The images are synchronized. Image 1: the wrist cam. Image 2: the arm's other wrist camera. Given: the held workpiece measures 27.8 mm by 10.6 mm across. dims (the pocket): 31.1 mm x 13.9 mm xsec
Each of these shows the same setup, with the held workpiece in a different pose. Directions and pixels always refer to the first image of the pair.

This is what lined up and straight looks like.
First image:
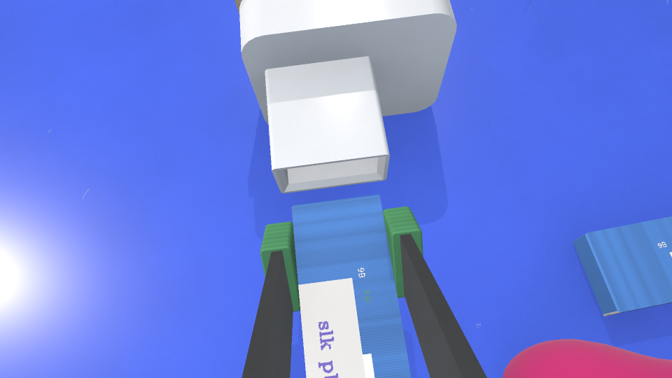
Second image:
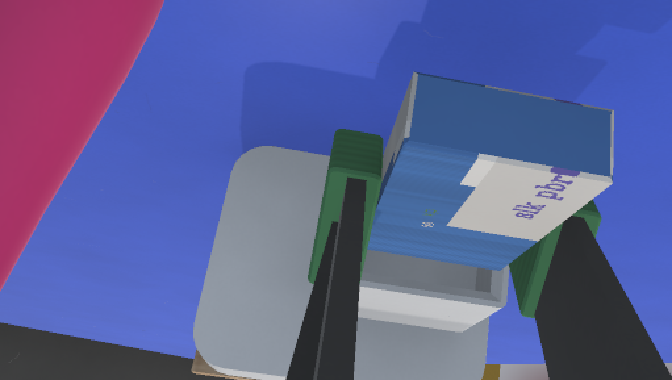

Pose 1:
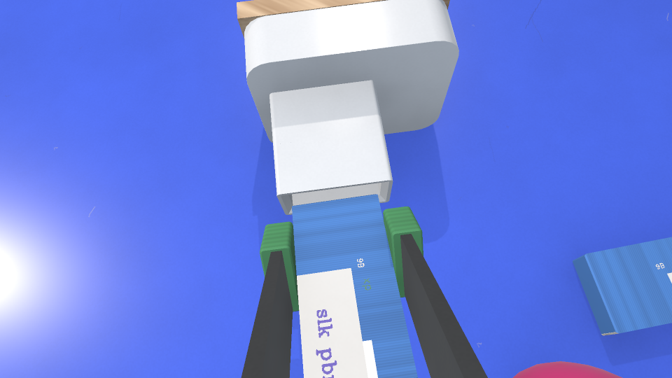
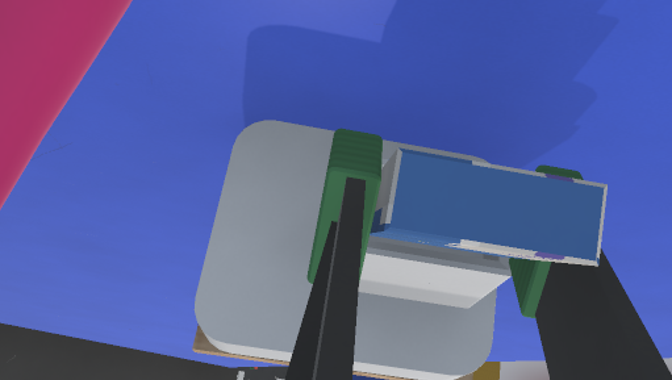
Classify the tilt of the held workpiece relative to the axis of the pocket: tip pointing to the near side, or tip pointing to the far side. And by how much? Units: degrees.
Far side, 14.5°

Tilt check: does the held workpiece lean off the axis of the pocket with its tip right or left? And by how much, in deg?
Left, 0.8°

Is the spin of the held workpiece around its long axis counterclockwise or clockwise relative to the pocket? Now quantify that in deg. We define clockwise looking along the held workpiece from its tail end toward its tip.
0.0°
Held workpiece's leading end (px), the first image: (335, 208)

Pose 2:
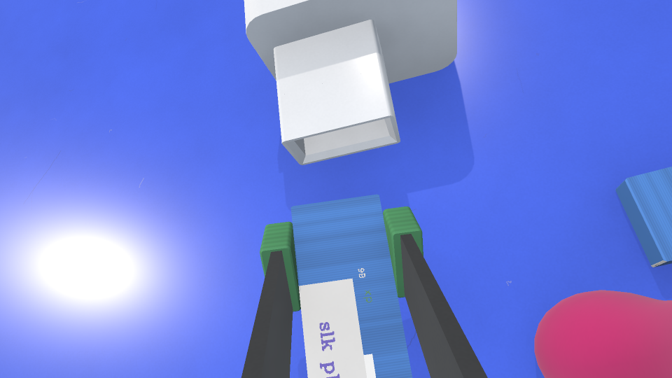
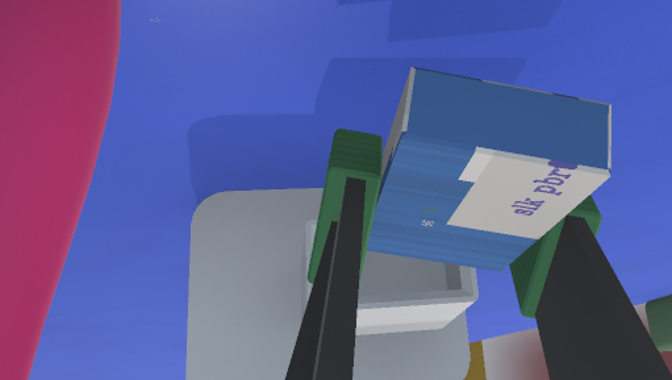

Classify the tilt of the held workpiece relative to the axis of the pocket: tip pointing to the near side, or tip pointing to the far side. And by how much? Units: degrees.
Far side, 0.1°

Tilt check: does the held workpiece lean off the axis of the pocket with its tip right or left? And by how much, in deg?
Left, 0.4°

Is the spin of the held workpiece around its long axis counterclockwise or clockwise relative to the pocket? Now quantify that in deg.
Clockwise, 12.3°
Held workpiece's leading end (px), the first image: (335, 205)

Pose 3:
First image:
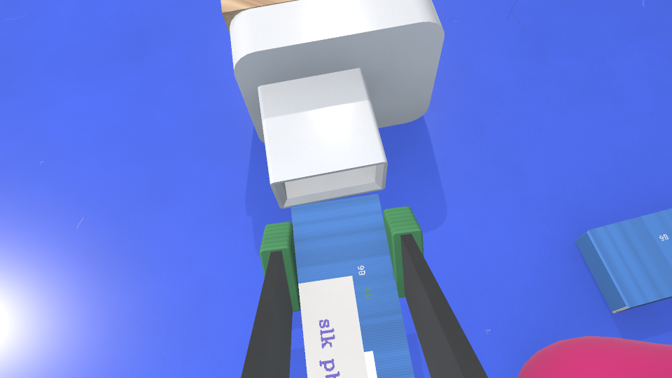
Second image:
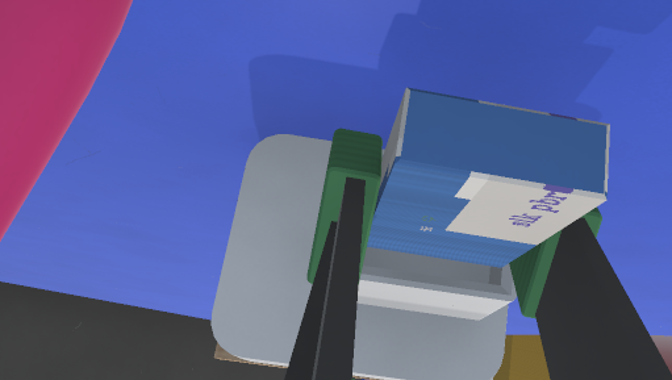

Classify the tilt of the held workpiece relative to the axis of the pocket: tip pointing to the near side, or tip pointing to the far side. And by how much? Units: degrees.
0.0°

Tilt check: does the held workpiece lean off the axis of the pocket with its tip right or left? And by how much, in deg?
Right, 2.6°

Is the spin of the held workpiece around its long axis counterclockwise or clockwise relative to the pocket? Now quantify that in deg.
0.0°
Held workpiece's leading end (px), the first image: (335, 205)
